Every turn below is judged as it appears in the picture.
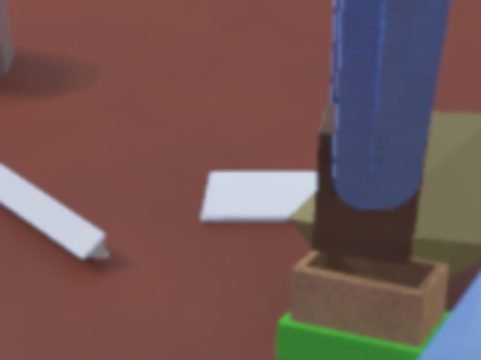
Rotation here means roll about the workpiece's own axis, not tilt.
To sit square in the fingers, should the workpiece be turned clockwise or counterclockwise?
counterclockwise
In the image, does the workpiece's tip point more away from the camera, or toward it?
away
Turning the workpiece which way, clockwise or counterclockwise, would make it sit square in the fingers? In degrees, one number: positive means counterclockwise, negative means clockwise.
12
